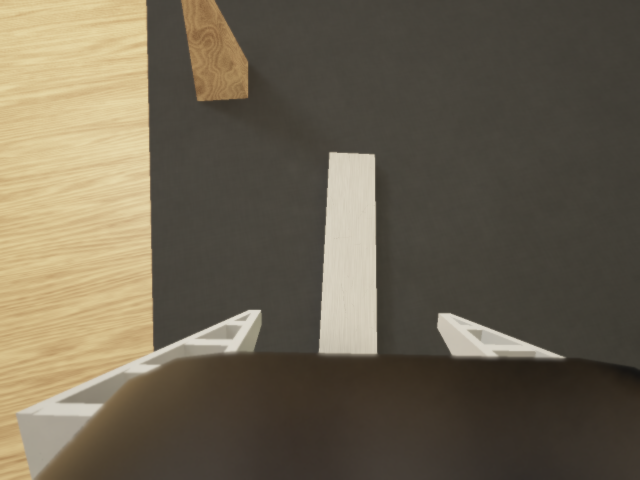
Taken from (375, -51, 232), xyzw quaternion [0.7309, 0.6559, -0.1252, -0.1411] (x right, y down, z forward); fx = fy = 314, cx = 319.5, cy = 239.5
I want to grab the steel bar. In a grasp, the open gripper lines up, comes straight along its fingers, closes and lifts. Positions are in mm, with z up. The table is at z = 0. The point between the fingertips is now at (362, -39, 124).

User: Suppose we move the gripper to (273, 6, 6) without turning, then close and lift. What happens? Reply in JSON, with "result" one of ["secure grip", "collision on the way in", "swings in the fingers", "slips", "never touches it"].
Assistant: {"result": "collision on the way in"}

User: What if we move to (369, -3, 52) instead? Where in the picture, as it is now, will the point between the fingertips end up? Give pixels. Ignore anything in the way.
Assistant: (404, 341)

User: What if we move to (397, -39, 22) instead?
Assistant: (342, 401)
